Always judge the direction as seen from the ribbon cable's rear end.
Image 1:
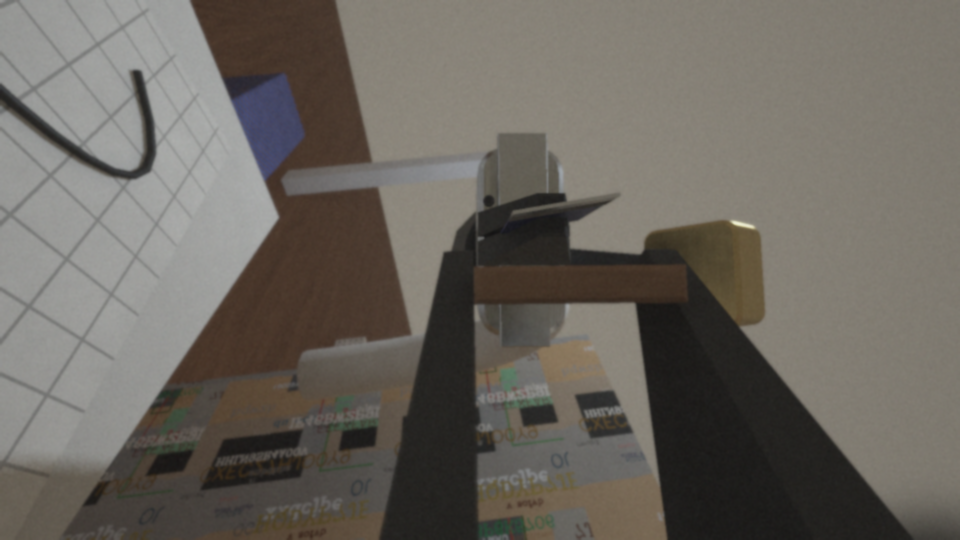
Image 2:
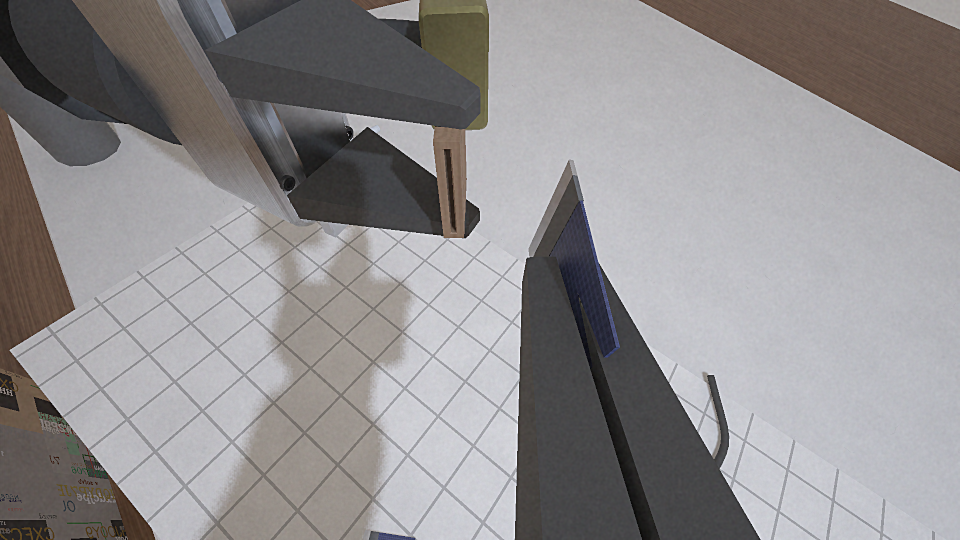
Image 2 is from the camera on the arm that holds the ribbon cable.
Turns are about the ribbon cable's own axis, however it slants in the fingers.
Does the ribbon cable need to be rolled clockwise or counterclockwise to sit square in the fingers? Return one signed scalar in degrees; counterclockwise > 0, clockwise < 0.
10
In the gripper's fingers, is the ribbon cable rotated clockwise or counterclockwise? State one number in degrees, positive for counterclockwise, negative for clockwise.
-10
